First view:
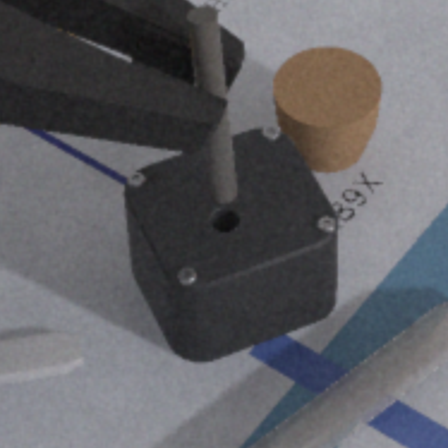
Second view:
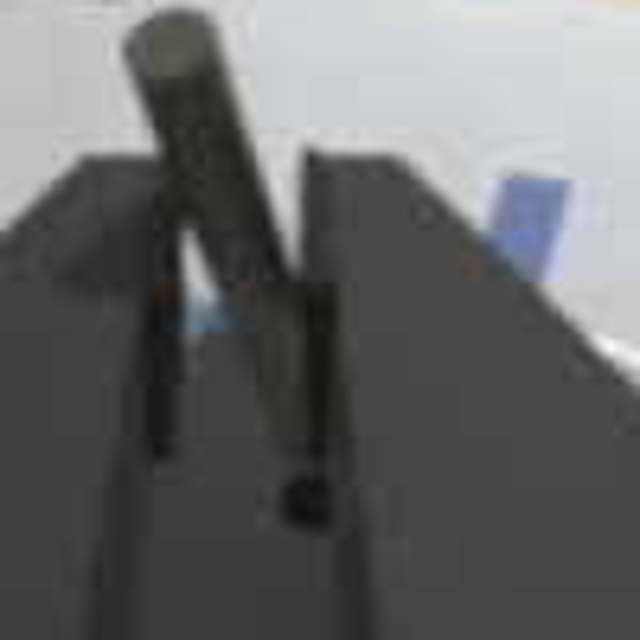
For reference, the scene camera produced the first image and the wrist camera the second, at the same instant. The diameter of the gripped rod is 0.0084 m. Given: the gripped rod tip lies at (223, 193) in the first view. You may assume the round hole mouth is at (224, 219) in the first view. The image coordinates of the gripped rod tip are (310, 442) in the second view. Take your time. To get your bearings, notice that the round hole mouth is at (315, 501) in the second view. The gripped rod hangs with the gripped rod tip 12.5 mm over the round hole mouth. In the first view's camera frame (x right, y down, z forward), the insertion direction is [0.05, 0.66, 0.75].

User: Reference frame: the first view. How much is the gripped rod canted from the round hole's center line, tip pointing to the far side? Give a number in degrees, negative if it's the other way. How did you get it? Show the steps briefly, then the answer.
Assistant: Tip at (223, 193)
50 mm back along its center line: (207, 61)
If it were straight, that would be at (218, 80)
The difference has a component of 21.0 px to the far side
At about 2.63 px/mm, that's 21.0 / 2.63 = 8.0 mm
Its rear end leans asin(8.0 / 50) = 9° that way, so its tip points to the near side
Answer: -9
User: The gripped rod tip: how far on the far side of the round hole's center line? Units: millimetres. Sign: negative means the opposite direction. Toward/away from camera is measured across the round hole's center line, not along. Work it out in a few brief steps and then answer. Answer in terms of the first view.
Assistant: The first view: tip at (223, 193), round hole at (224, 219)
The second view: tip at (310, 442), round hole at (315, 501)
Let g be the gap along the axis, d the offset away from the first view's camera, and s the offset to the right in the first view
s ≈ -0.1 mm
In the first view it looks 7.8 mm out along the axis: 0.62 g + 0.78 d = 7.8
In the second view it looks 0.0 mm across the axis (right is positive): -0.96 d - 0.28 s = 0.0
Solving: g = 12.5 mm, d = 0.0 mm
Answer: 0.0
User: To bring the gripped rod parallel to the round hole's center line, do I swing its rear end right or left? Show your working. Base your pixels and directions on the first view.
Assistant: Tip at (223, 193)
50 mm back along its center line: (207, 61)
If it were straight, that would be at (218, 80)
The difference has a component of 9.7 px left
At about 3.57 px/mm, that's 9.7 / 3.57 = 2.7 mm
Its rear end leans asin(2.7 / 50) = 3° that way, so its tip points right
Answer: Right
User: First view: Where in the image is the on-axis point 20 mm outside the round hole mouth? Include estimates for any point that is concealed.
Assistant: (222, 177)
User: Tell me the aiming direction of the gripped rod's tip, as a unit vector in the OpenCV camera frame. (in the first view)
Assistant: [0.10, 0.77, 0.63]
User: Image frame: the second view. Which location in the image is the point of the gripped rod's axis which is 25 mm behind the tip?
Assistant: (267, 322)
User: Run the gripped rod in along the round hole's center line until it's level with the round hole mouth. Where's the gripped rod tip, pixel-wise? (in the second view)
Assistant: (315, 502)
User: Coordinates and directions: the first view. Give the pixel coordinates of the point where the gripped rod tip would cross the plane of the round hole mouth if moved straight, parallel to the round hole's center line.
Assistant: (224, 219)
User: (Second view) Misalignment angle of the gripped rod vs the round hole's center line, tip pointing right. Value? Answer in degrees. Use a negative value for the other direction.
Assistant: +8
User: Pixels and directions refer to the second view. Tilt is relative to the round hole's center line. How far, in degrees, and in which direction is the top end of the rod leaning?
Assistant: 8° to the left
